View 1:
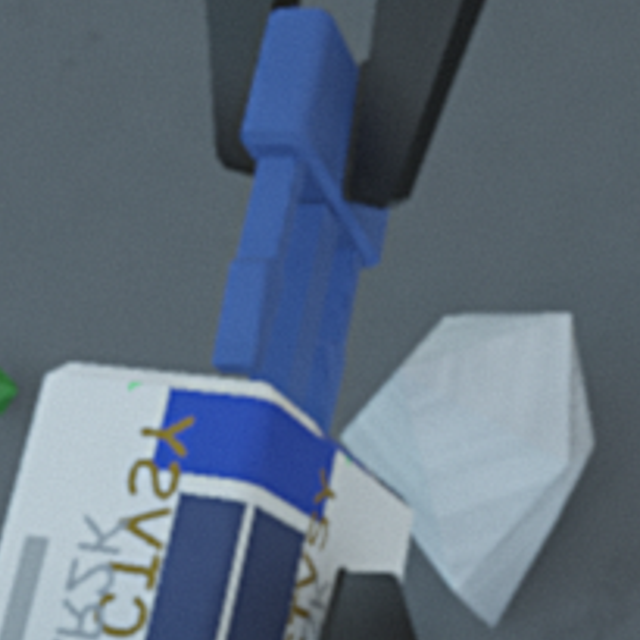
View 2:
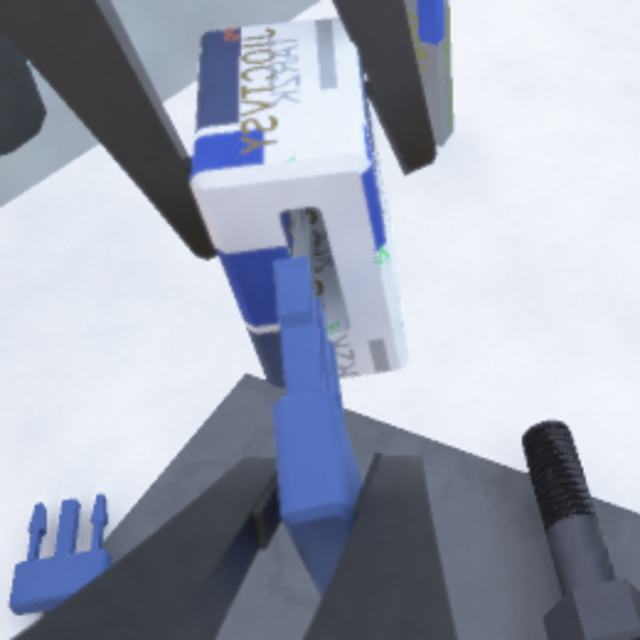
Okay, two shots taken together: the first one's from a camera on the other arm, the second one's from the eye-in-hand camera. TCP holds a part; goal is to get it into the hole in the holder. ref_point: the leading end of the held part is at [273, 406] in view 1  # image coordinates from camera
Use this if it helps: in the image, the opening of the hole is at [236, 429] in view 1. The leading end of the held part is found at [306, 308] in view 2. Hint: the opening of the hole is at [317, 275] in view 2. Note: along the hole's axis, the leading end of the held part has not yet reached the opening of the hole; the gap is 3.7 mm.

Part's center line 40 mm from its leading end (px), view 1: [339, 94]
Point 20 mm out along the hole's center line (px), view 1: [275, 256]
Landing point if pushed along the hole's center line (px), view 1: [266, 439]
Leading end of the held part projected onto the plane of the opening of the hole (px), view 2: [305, 290]
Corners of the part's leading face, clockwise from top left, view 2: [272, 260], [306, 255], [335, 350], [306, 355]

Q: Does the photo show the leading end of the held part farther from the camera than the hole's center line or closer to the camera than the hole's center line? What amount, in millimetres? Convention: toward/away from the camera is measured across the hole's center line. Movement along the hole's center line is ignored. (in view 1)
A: Farther, 2 mm

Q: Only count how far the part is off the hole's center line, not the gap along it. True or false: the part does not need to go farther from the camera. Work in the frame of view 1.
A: True
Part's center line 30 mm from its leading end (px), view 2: [327, 486]

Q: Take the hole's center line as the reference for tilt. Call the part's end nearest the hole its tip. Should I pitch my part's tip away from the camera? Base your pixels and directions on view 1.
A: Yes.

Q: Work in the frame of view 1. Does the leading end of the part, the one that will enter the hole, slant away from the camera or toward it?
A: toward
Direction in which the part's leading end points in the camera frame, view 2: [-0.24, -0.79, 0.56]
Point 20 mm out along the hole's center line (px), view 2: [323, 380]
